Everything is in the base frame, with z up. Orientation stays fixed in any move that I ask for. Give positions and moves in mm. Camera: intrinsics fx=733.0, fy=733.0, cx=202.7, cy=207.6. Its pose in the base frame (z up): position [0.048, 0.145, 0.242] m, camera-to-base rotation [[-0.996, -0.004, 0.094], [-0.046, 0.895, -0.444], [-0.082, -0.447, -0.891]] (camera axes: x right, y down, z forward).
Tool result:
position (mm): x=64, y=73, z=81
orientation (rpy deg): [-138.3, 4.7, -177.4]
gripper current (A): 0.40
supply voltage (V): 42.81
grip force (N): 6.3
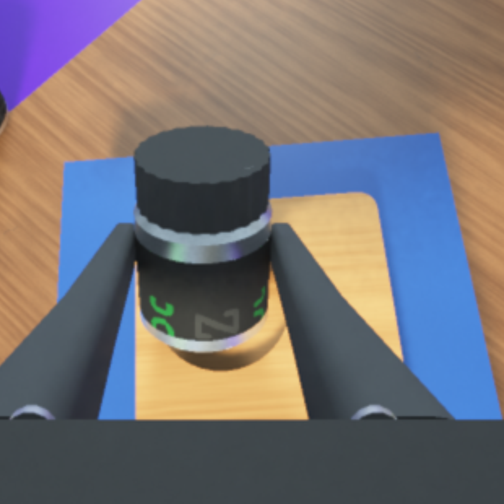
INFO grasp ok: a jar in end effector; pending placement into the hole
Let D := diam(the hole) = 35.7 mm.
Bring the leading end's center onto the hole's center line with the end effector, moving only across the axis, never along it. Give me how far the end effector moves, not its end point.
x=-3, y=-7, z=0

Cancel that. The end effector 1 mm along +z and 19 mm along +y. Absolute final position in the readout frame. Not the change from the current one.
x=64, y=92, z=82
